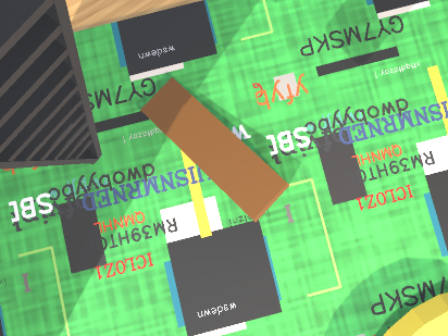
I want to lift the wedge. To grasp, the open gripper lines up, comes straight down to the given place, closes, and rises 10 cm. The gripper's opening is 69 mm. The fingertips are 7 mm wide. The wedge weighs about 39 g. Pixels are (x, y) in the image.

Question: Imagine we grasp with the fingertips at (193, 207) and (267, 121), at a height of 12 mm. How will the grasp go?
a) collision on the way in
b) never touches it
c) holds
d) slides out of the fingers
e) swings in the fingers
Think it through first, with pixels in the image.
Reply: Way in: clear.
The fingers overlap it by 7 mm from their tips.
Width at the pads: 28 mm
Once gripped, the pads press on it head-on.
Weight: about 39 g
Center of mass: (228, 161), 3 mm horizontally from the middle of where it's gripped
The pads can hold that.
Answer: c
